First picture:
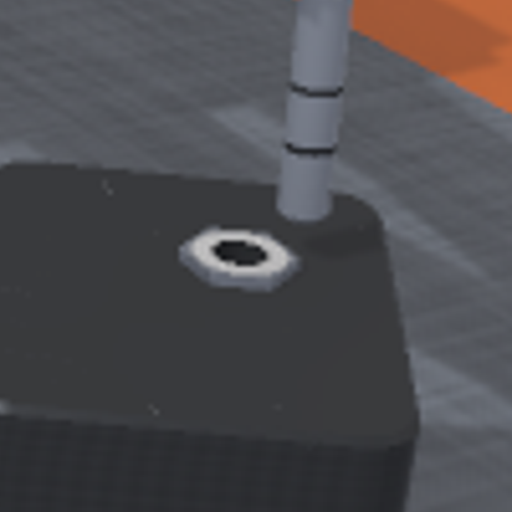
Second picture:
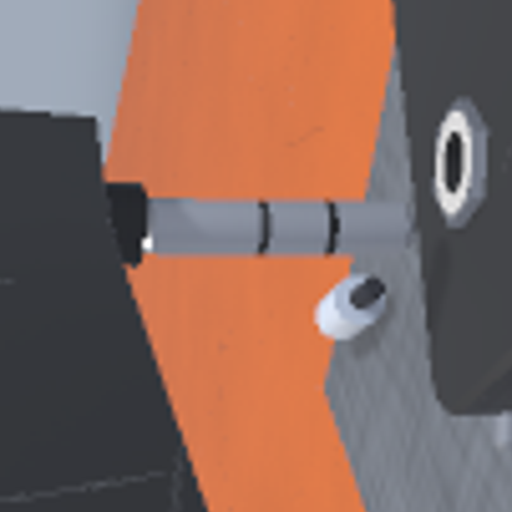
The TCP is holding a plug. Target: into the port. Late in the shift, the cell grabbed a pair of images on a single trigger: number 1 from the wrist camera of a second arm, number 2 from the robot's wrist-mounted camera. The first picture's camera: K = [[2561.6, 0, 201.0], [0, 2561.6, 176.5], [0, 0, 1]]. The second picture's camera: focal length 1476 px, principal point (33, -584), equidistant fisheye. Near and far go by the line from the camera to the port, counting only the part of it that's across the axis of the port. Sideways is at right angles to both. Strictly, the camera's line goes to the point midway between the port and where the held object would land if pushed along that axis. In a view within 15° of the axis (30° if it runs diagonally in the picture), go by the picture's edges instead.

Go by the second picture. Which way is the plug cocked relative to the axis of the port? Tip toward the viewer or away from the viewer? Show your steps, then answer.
If it were straight, the plug would be seen about 73° from end-on
It's seen about 70° from end-on
Its back end leans 73 - 70 = 3° toward the viewer, so its tip points away from the viewer
=> Away

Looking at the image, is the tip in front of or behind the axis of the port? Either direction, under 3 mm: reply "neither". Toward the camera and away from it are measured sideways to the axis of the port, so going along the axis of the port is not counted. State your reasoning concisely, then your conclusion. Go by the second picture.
The second picture: tip at (407, 227), port at (453, 162)
The first picture: tip at (302, 216), port at (239, 253)
Let g be the gap along the axis, d the offset away from the second picture's camera, and s the offset downward in the second picture
s ≈ 7.4 mm
In the second picture it looks 4.7 mm out along the axis: 0.95 g + 0.33 d - 0.01 s = 4.7
In the first picture it looks 6.9 mm across the axis (right is positive): 0.93 d + 0.38 s = 6.9
Solving: g = 3.5 mm, d = 4.4 mm
=> Behind

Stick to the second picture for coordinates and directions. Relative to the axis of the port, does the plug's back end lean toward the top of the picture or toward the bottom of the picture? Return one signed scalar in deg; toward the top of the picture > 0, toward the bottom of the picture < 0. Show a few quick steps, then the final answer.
Tip at (407, 227)
30 mm back along its center line: (139, 225)
If it were straight, that would be at (137, 219)
The difference has a component of 6.1 px toward the bottom of the picture
At about 8.99 px/mm, that's 6.1 / 8.99 = 0.7 mm
Its back end leans asin(0.7 / 30) = 1° that way, so its tip points toward the top of the picture
=> -1
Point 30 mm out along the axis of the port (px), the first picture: (271, 19)
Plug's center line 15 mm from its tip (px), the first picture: (314, 100)
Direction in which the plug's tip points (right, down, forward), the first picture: [-0.09, 0.93, 0.37]
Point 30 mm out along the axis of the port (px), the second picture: (181, 154)
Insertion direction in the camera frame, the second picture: [0.99, 0.11, 0.01]
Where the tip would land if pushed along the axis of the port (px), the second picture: (437, 227)
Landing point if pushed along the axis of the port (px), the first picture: (298, 242)
